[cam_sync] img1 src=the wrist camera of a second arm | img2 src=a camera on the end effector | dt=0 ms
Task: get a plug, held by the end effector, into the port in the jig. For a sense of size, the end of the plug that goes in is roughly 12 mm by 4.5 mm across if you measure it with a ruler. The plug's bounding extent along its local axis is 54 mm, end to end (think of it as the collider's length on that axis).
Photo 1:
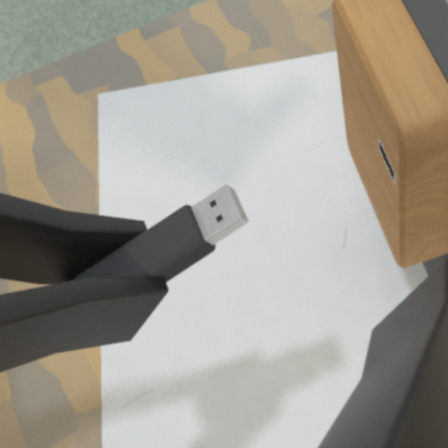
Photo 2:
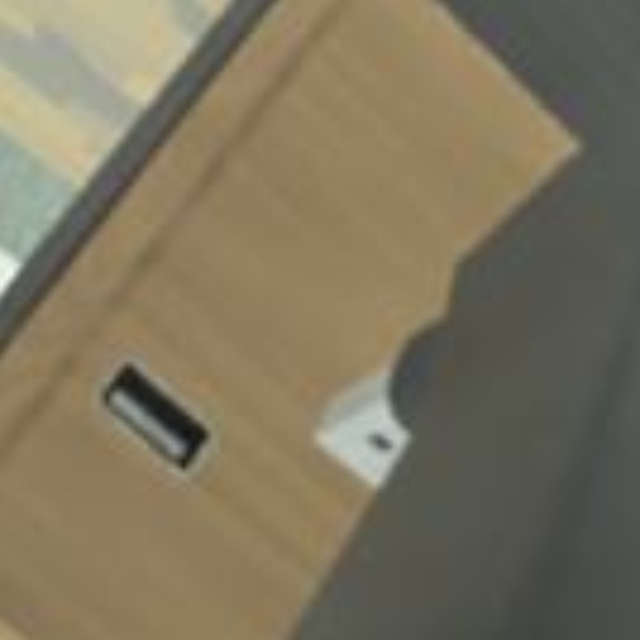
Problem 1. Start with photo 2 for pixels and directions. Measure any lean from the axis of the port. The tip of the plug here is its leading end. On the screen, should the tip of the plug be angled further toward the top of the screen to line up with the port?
Yes

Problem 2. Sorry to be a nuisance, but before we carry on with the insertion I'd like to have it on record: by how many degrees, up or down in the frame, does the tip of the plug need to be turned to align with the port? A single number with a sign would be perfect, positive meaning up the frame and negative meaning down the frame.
+20°

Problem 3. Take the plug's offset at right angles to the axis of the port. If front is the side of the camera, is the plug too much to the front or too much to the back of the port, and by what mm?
Too much to the back, 1.1 mm.

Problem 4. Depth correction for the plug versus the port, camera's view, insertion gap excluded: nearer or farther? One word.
nearer

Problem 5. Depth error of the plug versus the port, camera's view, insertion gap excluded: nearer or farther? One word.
farther

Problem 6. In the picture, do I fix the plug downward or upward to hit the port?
Fix it upward in the picture.

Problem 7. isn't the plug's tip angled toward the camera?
yes
